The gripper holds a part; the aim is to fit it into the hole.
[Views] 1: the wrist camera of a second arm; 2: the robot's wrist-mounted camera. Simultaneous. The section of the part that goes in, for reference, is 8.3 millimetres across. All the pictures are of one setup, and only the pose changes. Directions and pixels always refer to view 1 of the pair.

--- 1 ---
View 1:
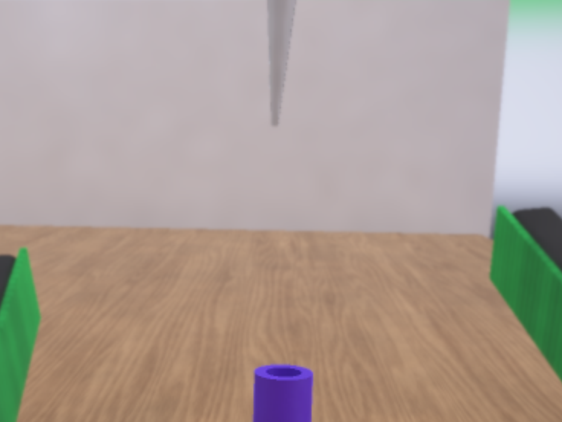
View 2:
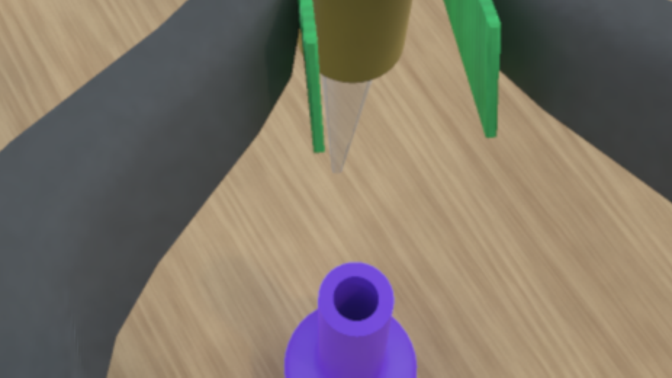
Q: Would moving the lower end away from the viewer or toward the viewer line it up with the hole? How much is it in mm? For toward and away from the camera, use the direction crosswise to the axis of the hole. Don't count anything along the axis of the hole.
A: 2 mm toward
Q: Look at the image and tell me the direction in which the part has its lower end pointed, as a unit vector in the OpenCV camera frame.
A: [-0.04, 0.97, 0.25]

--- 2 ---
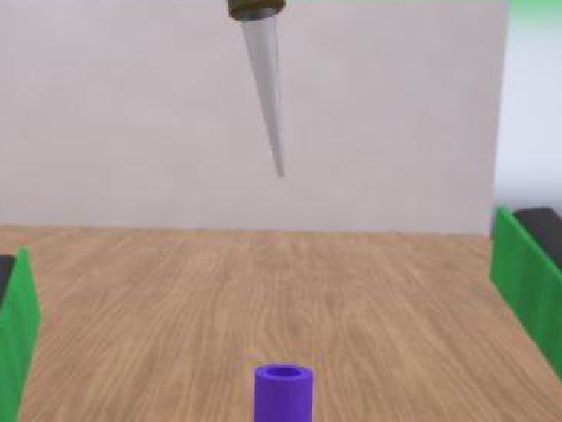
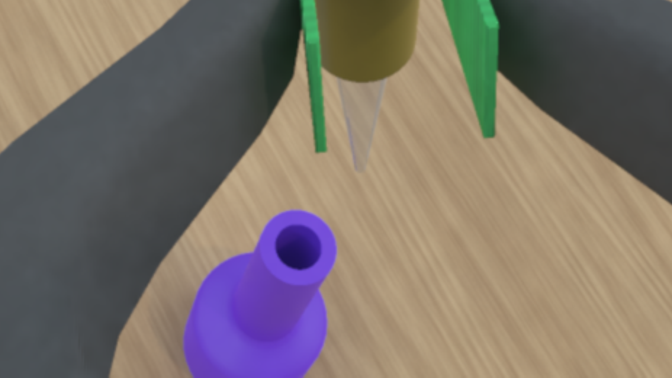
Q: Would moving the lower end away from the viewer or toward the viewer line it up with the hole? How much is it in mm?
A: 4 mm away
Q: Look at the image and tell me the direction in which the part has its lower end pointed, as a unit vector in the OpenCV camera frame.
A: [0.16, 0.98, 0.09]

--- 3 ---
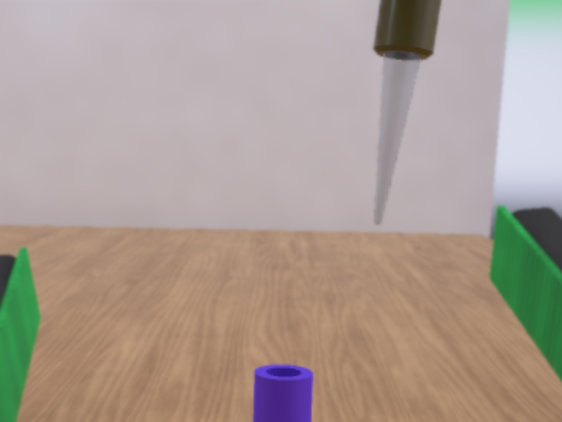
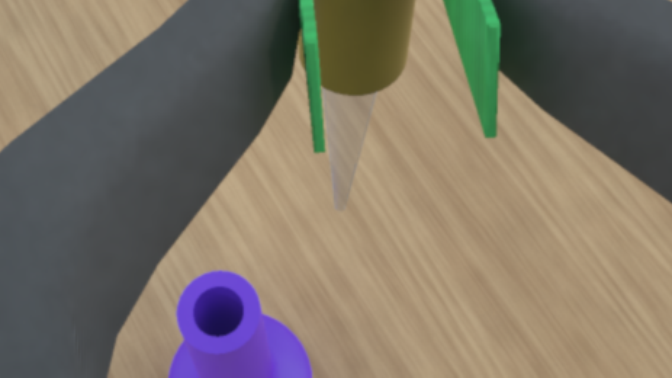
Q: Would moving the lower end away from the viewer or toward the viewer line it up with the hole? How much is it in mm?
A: 7 mm away
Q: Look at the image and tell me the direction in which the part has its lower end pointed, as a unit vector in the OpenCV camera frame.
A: [-0.11, 0.98, 0.17]

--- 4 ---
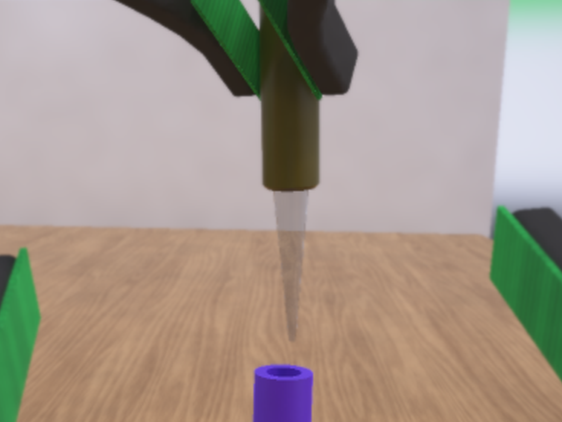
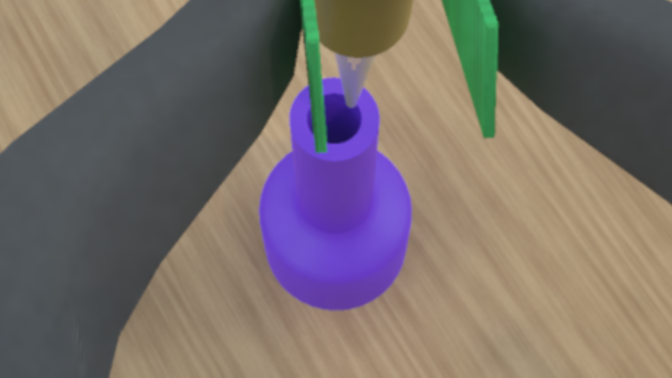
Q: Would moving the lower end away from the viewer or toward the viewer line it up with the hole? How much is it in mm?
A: 2 mm away
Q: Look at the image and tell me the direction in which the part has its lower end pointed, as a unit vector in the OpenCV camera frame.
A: [0.04, 0.95, 0.32]
